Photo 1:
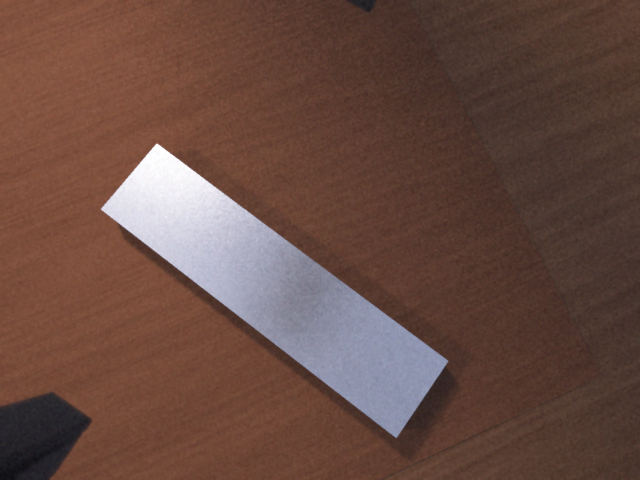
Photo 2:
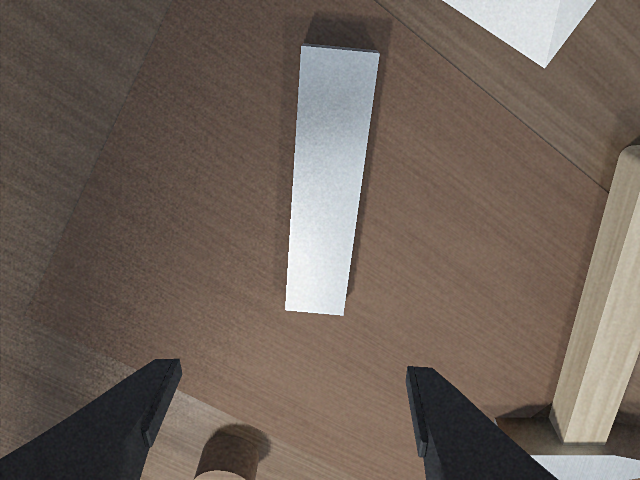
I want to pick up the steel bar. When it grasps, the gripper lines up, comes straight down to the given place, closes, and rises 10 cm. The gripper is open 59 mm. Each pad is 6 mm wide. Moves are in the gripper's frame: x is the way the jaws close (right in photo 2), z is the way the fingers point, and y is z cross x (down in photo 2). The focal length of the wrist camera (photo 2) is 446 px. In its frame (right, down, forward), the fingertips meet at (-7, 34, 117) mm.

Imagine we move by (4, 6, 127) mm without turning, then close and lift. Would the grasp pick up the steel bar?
Yes

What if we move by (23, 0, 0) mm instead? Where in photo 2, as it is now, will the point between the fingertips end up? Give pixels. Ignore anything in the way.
(382, 372)

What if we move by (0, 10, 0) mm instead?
(293, 397)

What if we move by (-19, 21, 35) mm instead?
(250, 340)
